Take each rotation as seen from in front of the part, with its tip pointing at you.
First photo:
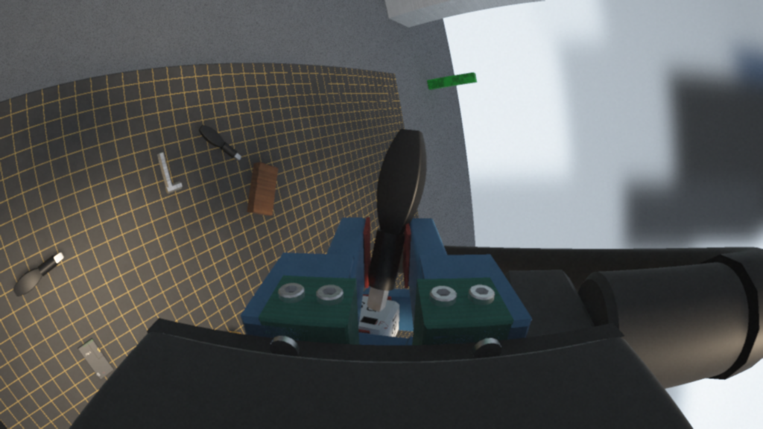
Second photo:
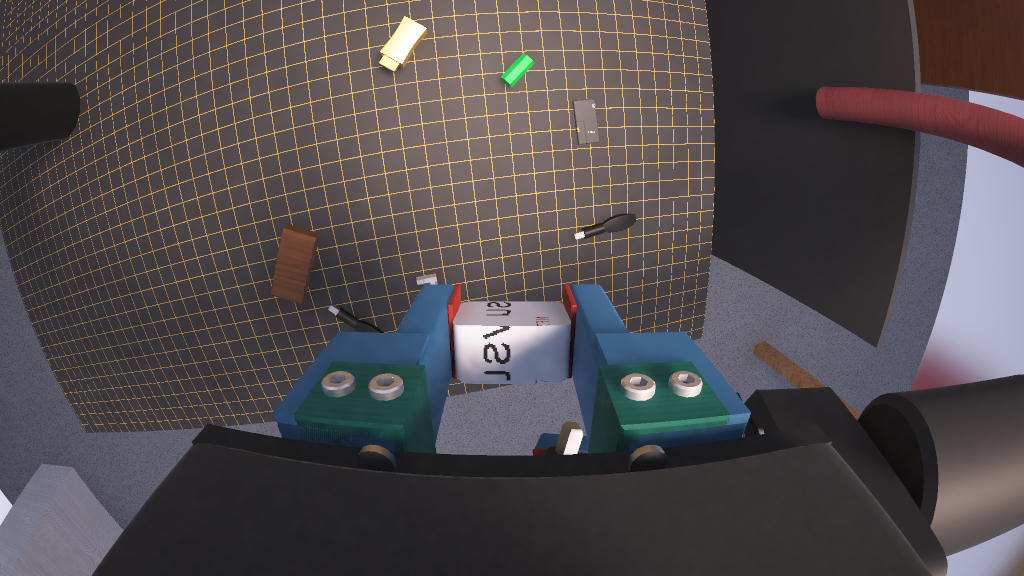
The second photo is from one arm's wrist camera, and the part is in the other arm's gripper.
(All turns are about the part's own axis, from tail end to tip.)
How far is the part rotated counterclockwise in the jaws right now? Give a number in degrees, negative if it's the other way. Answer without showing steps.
+27
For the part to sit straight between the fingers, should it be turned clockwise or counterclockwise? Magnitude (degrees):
27° clockwise
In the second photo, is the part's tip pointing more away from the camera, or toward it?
Toward
